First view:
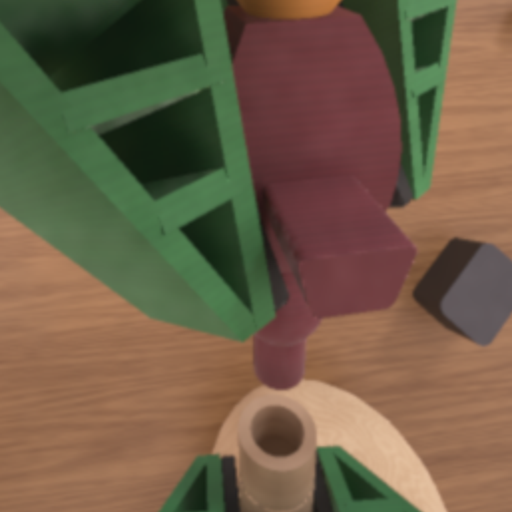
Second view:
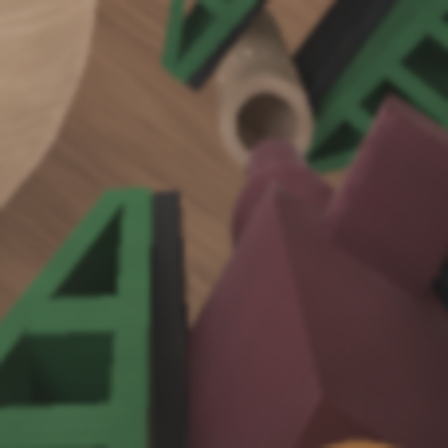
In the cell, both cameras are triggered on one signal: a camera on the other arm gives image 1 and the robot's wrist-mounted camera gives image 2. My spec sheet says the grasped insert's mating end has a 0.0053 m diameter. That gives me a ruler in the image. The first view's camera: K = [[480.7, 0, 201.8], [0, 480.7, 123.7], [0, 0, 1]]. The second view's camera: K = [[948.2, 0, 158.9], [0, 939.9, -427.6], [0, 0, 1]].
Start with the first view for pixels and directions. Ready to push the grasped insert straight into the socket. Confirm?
Yes. It's lined up and straight, so guide it straight in.
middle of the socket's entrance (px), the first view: (277, 429)
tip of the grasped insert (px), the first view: (278, 369)
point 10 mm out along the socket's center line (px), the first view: (278, 365)
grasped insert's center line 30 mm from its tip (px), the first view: (285, 98)
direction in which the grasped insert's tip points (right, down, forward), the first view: [0.04, 0.92, 0.39]
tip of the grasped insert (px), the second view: (276, 169)
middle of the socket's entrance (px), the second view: (266, 125)
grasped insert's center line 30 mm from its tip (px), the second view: (332, 415)
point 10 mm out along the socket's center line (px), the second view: (276, 172)
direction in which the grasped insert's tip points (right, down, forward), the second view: [0.02, 0.17, 0.98]
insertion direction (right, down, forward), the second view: [0.02, 0.17, 0.98]
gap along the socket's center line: 9.5 mm
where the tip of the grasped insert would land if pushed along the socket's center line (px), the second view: (266, 125)
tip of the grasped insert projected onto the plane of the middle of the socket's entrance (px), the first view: (277, 429)
